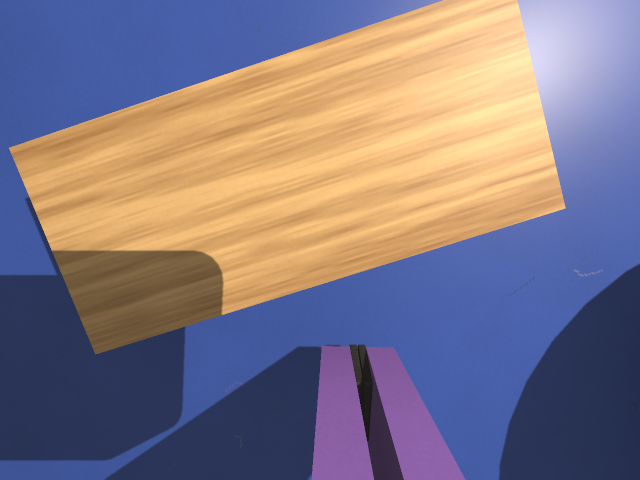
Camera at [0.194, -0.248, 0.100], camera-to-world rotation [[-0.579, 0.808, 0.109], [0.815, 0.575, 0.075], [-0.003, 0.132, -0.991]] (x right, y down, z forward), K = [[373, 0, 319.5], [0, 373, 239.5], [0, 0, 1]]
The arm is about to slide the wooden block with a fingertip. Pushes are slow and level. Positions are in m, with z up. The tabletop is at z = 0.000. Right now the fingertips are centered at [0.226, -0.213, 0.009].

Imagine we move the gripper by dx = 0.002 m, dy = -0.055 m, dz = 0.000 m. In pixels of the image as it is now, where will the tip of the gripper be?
[174, 255]

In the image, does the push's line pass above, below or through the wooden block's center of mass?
Below it

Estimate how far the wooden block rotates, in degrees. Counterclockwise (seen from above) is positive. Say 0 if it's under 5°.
-22
